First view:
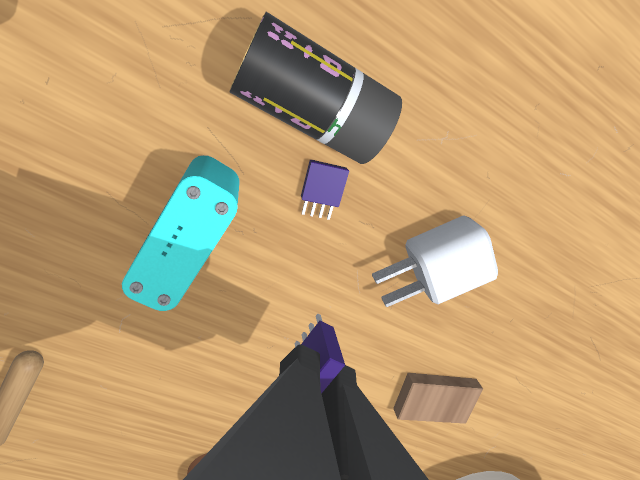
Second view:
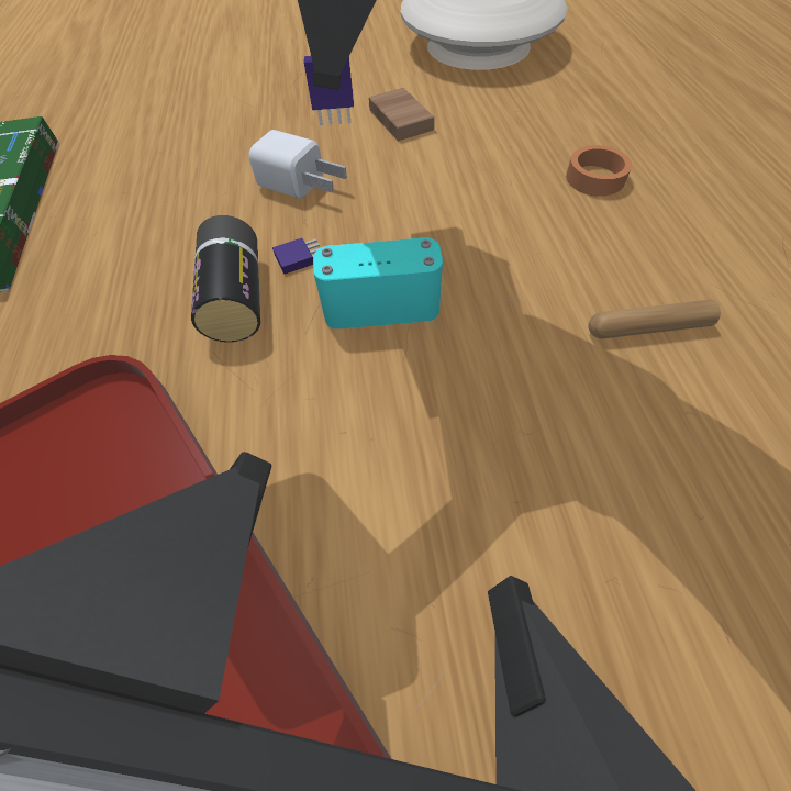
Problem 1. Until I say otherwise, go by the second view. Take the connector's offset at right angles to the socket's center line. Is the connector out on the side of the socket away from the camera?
Yes

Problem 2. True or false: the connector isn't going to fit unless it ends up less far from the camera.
True

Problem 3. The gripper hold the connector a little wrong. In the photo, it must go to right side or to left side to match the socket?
Right side
